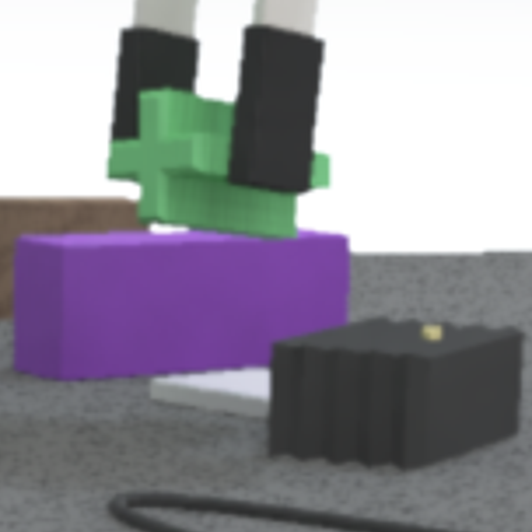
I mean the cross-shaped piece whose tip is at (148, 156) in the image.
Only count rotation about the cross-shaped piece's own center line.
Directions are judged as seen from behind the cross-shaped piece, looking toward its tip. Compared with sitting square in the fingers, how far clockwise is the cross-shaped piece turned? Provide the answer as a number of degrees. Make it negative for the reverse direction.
6
